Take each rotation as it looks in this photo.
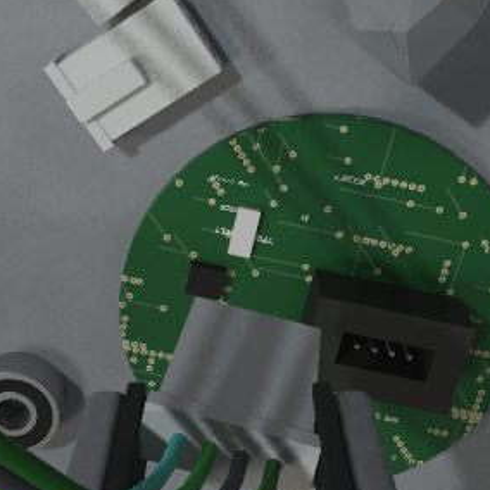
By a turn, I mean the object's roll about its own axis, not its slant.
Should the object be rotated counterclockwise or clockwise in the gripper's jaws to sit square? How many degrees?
counterclockwise, 12 degrees
